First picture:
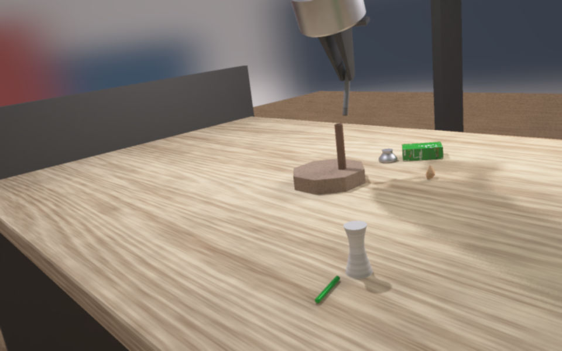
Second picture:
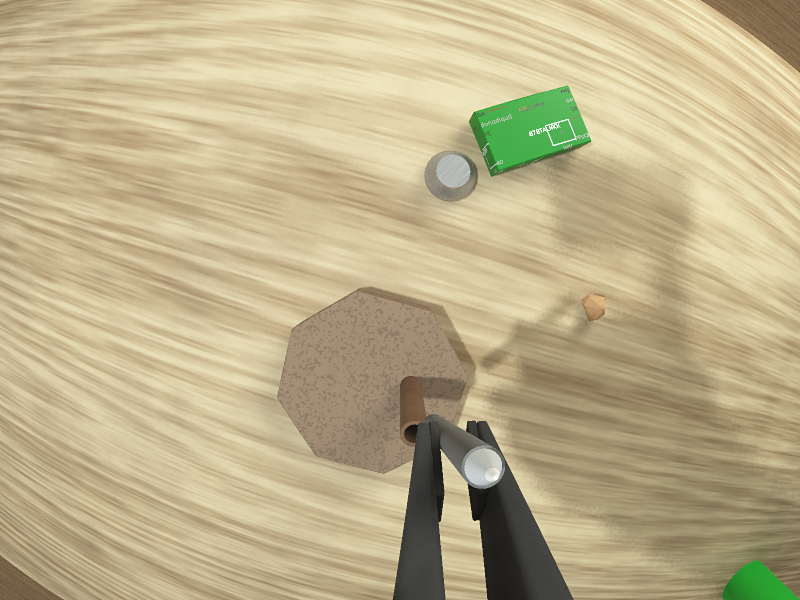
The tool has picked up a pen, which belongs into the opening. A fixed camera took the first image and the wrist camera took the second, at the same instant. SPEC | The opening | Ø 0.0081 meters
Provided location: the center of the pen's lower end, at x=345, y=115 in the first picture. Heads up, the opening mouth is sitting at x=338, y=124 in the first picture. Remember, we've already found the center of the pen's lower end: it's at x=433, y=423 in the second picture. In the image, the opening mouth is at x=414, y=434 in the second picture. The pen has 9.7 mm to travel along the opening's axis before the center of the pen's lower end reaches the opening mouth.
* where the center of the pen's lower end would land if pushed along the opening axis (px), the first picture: x=345, y=122
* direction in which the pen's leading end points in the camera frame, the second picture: [-0.01, 0.20, 0.98]
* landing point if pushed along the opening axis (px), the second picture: x=431, y=413
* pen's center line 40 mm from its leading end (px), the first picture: x=347, y=85
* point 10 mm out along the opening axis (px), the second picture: x=415, y=445
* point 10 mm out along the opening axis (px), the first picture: x=337, y=116
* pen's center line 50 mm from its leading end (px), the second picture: x=451, y=439

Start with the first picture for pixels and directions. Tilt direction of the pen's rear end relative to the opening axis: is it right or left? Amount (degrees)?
right, 9 degrees

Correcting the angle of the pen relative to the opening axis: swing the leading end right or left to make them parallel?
right

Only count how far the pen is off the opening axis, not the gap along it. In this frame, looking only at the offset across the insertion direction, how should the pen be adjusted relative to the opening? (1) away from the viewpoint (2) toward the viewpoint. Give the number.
2

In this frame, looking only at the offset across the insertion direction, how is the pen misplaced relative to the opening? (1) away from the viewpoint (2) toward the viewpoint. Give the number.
1

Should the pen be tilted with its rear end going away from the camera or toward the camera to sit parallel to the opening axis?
toward

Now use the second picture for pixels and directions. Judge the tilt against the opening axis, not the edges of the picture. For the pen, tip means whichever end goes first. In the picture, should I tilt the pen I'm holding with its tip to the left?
No

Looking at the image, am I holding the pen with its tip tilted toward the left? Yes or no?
Yes
